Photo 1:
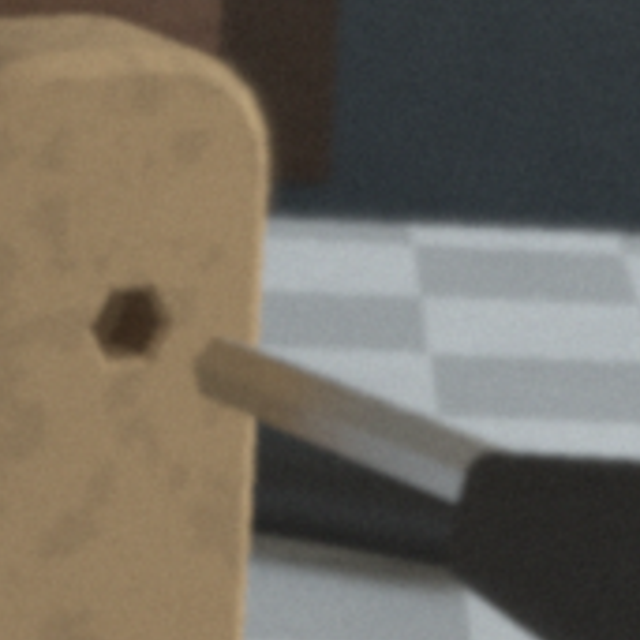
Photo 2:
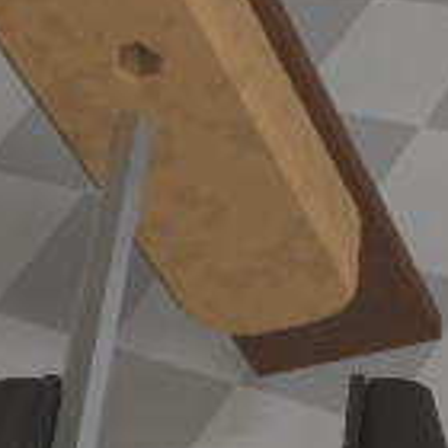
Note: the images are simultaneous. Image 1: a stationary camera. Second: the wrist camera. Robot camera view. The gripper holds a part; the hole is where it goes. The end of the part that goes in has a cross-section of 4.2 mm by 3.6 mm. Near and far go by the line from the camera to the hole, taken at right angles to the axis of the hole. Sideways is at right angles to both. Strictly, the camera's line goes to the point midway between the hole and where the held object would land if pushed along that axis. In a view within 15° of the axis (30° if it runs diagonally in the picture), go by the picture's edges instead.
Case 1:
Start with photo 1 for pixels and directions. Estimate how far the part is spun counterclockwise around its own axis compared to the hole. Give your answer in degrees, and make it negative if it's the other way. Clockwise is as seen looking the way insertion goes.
-17
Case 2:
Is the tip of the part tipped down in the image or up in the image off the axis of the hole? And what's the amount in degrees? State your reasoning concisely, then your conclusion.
Tip at (218, 367)
20 mm back along its center line: (402, 442)
If it were straight, that would be at (394, 453)
The difference has a component of 13.2 px up in the image
At about 17.63 px/mm, that's 13.2 / 17.63 = 0.7 mm
Its back end leans asin(0.7 / 20) = 2° that way, so its tip points down in the image
Final answer: down, 2°
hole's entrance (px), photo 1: (129, 327)
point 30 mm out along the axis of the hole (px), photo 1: (387, 453)
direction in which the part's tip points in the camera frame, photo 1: [-0.63, -0.17, 0.76]
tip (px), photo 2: (133, 123)
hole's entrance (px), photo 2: (136, 64)
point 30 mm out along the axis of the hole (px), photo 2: (95, 266)
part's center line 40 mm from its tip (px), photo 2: (77, 413)
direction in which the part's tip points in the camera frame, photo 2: [-0.03, -0.78, 0.62]
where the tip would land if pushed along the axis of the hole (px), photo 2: (145, 64)
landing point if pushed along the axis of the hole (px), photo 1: (142, 329)
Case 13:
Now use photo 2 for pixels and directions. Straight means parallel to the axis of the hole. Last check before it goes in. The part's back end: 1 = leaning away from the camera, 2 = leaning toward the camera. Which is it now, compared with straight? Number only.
2
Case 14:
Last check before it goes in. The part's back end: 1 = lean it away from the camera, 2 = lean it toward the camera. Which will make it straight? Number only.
1
